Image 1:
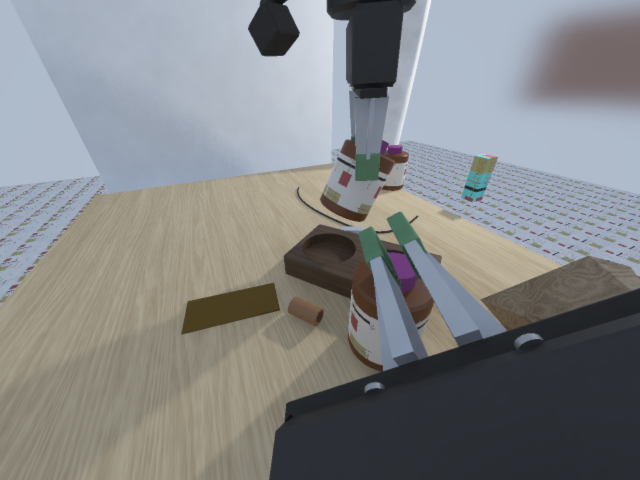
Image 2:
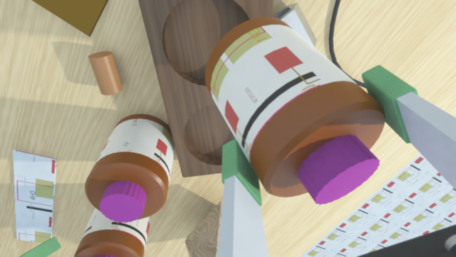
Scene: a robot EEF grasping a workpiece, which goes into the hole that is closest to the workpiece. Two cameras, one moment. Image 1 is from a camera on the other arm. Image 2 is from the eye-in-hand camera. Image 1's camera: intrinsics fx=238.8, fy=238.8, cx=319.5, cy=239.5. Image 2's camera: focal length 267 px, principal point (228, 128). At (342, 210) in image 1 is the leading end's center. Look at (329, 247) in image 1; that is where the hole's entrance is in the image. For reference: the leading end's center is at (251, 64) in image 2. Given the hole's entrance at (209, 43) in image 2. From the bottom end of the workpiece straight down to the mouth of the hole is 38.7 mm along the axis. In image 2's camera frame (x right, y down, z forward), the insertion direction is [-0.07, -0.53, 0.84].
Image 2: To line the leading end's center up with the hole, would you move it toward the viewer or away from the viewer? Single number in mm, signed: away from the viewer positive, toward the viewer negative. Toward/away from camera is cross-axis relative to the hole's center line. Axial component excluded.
-8
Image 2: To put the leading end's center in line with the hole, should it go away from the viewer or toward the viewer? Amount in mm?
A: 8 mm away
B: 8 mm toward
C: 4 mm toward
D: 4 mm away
B
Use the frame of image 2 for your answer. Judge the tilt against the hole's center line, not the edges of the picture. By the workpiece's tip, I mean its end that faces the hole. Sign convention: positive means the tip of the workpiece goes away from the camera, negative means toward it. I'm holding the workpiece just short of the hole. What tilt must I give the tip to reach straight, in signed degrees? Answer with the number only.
20
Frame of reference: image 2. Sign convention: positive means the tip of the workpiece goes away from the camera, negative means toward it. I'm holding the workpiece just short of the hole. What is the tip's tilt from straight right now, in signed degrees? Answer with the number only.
-20
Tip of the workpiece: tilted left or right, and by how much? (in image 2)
Left by 15°
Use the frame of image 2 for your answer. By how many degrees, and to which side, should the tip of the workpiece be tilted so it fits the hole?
15° to the right
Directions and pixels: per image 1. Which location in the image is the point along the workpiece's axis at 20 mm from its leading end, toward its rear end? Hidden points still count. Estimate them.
(349, 194)
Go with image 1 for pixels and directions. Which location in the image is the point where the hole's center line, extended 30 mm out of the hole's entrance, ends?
(329, 224)
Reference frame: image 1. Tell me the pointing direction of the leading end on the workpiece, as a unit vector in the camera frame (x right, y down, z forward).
[-0.39, 0.84, 0.39]
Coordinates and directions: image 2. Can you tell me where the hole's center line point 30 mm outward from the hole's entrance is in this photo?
(209, 57)
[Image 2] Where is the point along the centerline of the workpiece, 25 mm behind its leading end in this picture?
(272, 91)
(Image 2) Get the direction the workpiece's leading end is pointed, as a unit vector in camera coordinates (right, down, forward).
[-0.39, -0.69, 0.61]
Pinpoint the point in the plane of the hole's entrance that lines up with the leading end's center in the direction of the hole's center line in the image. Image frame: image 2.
(242, 46)
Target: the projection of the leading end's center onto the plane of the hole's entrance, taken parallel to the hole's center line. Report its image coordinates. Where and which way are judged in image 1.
(340, 238)
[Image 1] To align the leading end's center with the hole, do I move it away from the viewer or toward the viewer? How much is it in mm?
Toward, 19 mm
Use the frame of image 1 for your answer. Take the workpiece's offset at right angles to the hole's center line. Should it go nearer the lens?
Yes
